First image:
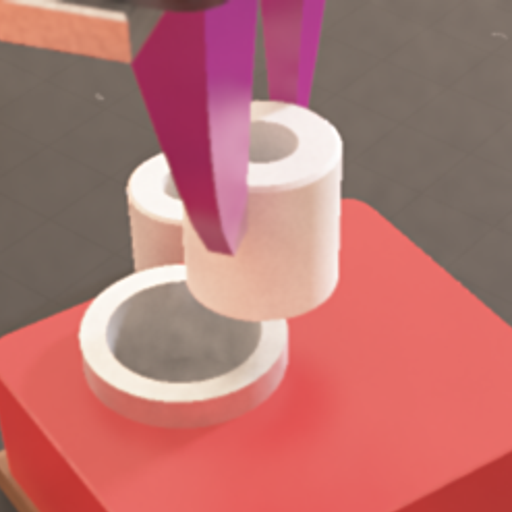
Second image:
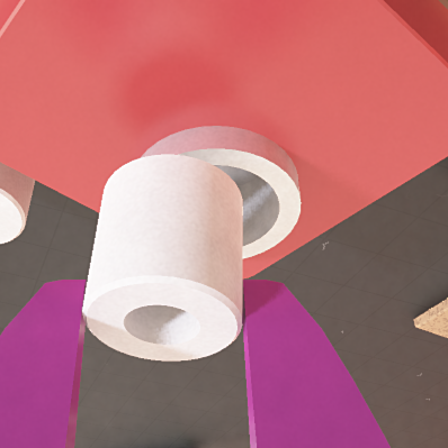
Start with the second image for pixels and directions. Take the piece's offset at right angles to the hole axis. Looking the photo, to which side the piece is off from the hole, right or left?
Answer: Left
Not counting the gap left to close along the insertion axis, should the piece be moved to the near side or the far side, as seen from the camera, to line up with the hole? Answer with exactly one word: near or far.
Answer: far
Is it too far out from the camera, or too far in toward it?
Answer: Too far in toward the camera, 11.9 mm.
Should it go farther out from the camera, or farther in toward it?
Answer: Farther out from the camera, 11.9 mm.
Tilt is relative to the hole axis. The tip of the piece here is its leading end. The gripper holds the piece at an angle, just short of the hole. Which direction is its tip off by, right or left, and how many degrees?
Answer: Right, 2 degrees
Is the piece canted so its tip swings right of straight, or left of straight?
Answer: Right
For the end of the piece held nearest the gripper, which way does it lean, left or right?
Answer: left
